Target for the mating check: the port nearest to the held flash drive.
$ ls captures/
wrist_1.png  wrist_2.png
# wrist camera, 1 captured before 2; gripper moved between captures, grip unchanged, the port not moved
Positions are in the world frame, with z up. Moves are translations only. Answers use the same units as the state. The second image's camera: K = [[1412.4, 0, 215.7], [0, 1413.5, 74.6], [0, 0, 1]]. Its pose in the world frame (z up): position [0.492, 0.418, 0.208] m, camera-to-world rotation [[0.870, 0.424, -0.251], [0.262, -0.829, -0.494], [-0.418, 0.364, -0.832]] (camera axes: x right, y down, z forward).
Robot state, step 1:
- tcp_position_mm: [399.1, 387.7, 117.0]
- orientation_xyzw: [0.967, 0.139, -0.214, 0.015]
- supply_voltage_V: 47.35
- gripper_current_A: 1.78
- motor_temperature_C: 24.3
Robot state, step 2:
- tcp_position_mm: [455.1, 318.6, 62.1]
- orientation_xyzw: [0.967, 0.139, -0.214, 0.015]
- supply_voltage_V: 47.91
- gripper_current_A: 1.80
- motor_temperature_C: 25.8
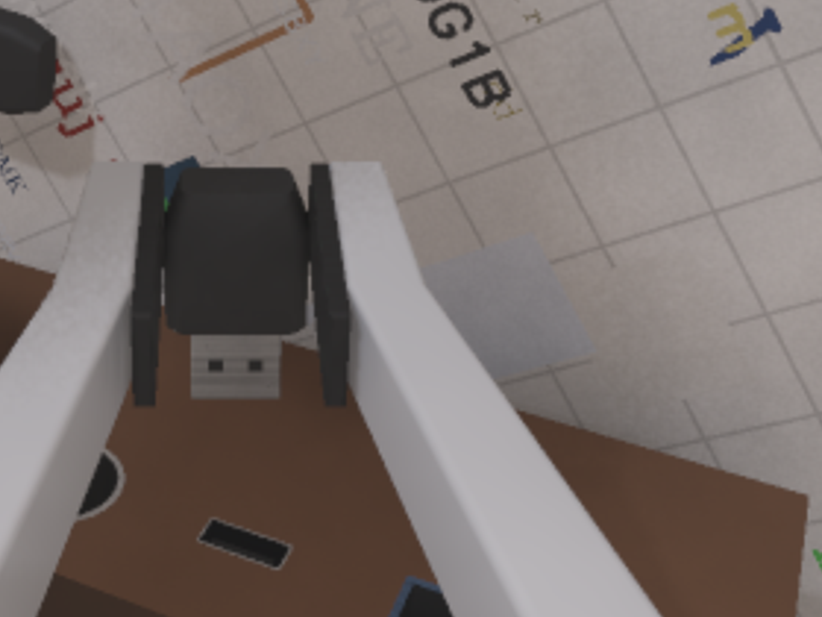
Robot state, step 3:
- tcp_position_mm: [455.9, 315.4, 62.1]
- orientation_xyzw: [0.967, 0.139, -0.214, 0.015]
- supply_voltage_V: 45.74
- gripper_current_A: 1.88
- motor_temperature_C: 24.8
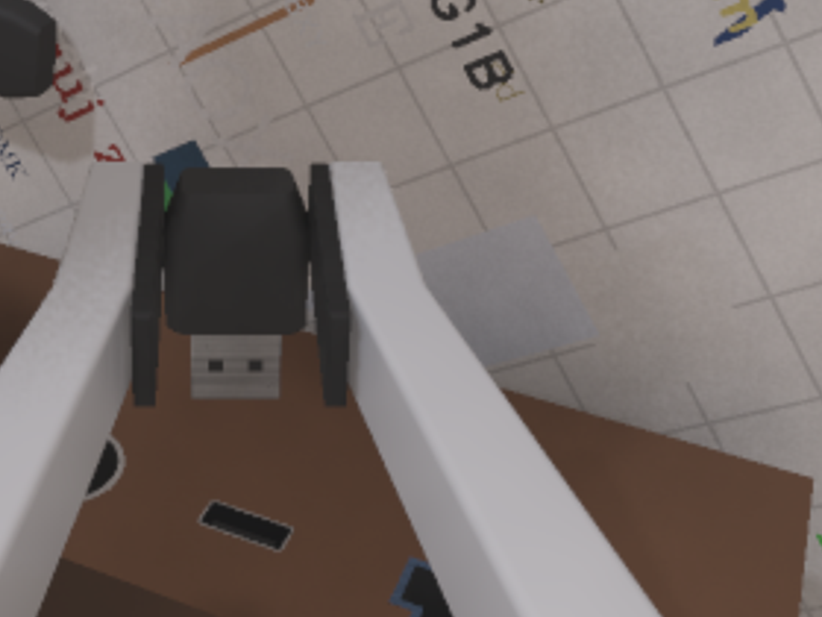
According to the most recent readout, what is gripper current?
1.88 A
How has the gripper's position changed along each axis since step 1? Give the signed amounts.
[56.8, -72.3, -54.9]
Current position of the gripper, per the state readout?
[455.9, 315.4, 62.1]
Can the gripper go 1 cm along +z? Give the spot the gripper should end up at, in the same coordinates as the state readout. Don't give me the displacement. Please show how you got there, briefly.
Now at [455.9, 315.4, 62.1]
Move by [0.0, 0.0, 10.0]
x: 455.9 + 0.0 = 455.9
y: 315.4 + 0.0 = 315.4
z: 62.1 + 10.0 = 72.1
Answer: [455.9, 315.4, 72.1]
